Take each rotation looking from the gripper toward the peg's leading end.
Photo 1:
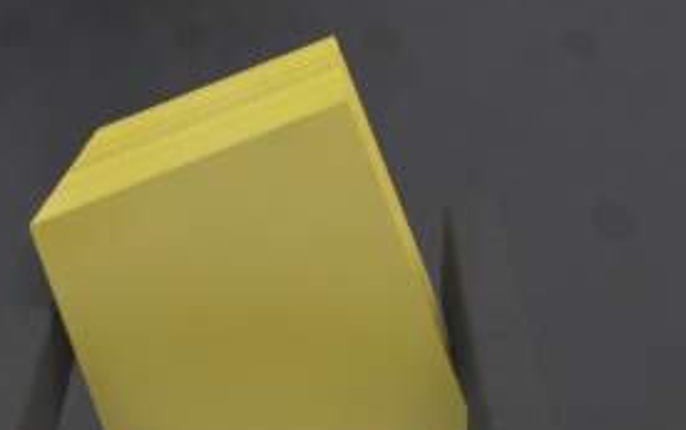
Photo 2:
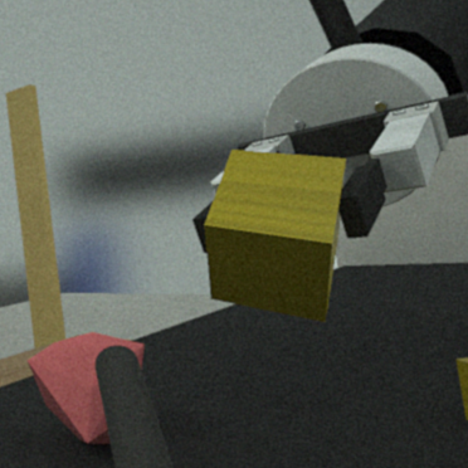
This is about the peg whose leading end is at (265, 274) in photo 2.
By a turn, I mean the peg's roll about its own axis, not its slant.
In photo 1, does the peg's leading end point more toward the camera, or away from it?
Away
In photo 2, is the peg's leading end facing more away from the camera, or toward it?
Toward
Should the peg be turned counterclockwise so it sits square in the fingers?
No
